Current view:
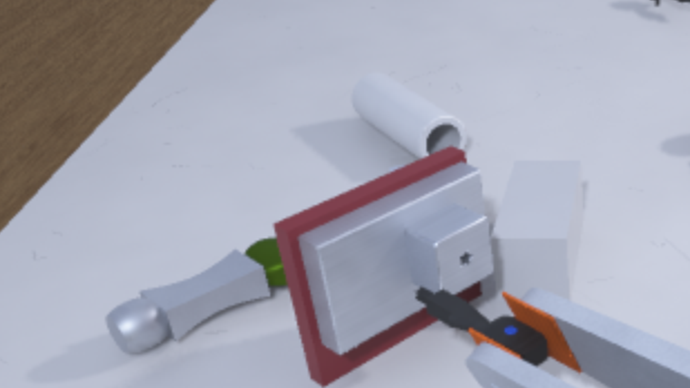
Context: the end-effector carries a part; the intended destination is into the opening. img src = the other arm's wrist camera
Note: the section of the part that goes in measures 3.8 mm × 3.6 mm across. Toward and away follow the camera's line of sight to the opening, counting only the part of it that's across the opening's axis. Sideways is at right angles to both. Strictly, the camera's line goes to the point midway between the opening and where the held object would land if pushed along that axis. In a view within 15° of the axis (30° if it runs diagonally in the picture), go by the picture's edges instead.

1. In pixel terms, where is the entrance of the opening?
[465, 258]
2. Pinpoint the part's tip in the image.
[419, 292]
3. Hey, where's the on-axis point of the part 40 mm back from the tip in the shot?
[527, 352]
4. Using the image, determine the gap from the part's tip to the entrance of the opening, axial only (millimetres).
2 mm
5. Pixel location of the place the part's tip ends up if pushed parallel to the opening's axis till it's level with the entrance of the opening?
[414, 289]
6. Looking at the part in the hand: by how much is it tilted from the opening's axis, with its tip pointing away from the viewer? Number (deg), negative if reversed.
0
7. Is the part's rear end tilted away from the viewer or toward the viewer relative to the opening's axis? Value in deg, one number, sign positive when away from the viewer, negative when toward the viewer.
0
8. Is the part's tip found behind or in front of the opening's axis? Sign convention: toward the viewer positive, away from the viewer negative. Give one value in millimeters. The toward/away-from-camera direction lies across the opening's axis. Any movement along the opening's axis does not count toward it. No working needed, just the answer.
+12
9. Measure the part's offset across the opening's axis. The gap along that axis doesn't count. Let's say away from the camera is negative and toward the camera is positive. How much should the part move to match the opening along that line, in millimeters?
-12 mm
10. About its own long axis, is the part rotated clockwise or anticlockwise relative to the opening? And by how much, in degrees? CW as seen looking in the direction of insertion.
Unclear from this view: somewhere between 35° clockwise and 20° anticlockwise. I'd look again from closer, or from another side.
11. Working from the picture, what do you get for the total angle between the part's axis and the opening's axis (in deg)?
0°
